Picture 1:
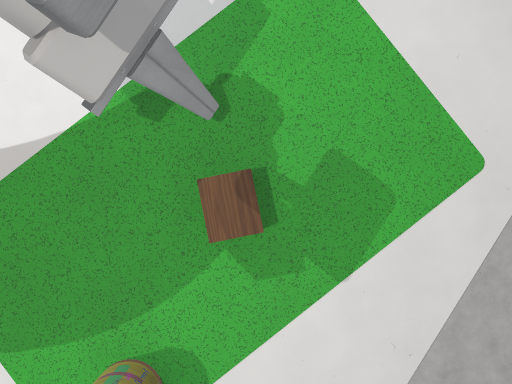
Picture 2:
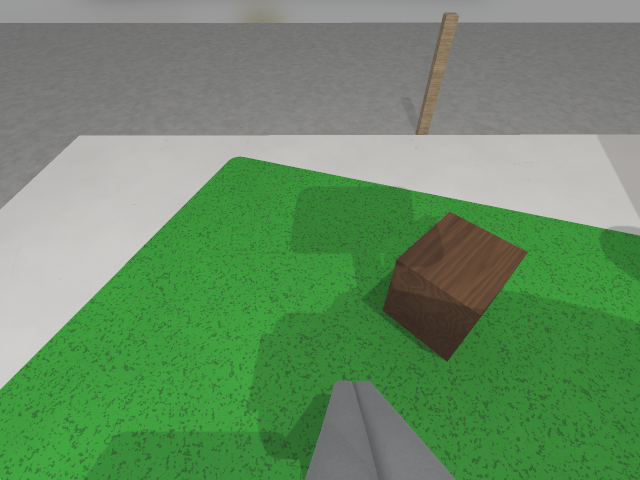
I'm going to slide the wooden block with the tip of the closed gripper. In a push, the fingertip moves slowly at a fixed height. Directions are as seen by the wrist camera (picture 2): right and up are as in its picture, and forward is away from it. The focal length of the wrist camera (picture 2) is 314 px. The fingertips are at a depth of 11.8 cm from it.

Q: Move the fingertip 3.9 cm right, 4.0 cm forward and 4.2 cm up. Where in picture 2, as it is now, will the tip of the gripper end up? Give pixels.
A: (421, 269)

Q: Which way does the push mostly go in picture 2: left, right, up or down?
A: up

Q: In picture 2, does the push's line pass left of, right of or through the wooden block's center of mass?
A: Left of it

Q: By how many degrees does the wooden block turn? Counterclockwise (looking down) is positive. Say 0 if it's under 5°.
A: -28
